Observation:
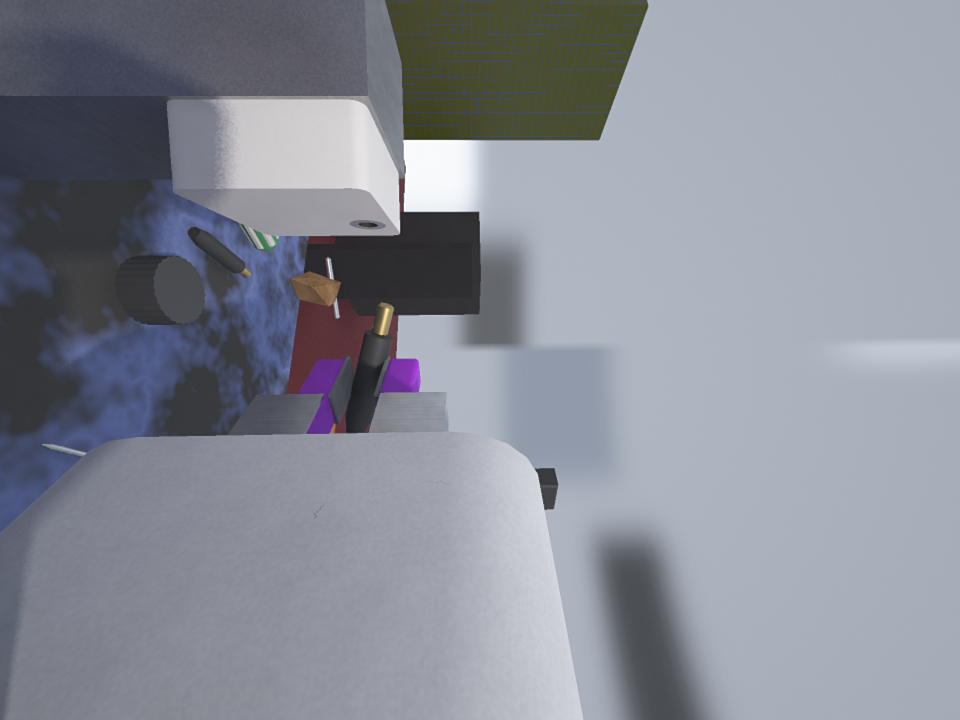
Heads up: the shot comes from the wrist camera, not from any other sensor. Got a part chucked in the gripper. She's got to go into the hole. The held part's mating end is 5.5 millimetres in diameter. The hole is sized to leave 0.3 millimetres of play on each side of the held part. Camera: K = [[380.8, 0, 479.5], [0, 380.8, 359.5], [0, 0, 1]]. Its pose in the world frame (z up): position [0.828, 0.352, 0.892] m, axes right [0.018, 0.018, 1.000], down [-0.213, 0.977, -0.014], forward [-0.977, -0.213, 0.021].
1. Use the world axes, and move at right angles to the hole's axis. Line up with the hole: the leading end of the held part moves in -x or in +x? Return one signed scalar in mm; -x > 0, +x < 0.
-7.7
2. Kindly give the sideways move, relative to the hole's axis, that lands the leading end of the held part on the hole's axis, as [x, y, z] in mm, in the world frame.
[7.7, 2.4, -3.2]
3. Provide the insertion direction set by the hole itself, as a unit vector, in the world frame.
[0.29, -0.96, 0.00]
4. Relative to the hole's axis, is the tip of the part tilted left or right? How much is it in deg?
right, 14.6 deg
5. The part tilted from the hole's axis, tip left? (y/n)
no
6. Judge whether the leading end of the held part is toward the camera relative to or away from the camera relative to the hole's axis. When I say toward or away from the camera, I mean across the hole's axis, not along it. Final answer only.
away
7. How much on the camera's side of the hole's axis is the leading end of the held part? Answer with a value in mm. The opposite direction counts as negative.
-7.1
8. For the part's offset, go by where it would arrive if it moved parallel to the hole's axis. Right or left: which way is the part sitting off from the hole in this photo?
right
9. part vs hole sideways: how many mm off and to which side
5.0 mm, right
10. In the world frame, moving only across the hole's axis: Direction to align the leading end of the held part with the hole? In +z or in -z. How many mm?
-z, 3.2 mm
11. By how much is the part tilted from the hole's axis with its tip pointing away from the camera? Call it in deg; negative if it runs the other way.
-14.2
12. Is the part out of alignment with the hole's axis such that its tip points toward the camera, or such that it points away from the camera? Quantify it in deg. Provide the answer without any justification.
toward, 14.2 deg
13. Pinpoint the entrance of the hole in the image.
(368, 224)
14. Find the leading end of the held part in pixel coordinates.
(386, 304)
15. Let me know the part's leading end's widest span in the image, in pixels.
12 px
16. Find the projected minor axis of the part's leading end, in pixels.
2 px
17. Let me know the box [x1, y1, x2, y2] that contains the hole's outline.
[358, 222, 377, 227]
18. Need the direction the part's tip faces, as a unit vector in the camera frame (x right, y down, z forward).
[0.29, -0.92, -0.24]
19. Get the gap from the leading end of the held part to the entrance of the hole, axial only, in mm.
24.4 mm
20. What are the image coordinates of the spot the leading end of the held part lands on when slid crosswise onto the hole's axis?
(370, 302)
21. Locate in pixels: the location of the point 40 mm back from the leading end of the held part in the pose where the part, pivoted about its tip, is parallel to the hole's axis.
(390, 419)
